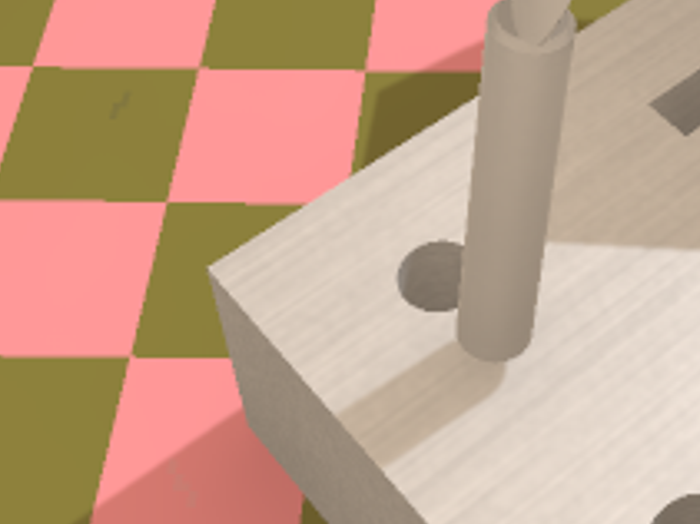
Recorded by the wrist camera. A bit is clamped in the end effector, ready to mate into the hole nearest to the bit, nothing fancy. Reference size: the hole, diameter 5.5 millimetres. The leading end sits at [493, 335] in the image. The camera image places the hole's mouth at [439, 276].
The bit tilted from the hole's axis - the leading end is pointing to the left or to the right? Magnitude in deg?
7° left

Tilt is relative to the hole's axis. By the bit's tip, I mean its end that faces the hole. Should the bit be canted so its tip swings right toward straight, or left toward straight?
Right
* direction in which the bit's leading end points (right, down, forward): [-0.11, 0.77, 0.63]
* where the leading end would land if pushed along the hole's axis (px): [494, 352]
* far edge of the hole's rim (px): [437, 241]

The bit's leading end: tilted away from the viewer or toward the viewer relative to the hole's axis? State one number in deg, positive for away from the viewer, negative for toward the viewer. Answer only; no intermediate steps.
-4

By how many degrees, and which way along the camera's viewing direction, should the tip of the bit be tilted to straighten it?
4° away from the camera

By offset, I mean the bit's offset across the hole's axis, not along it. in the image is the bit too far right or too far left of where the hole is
too far right

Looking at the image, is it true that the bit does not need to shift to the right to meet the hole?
Yes
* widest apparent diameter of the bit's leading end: 61 px
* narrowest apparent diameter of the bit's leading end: 49 px
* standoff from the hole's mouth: 2 mm

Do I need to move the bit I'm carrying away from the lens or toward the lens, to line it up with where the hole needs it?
I need to move it away from the lens.

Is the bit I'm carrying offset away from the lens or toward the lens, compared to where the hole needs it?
It's offset toward the lens.
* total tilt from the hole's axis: 8°
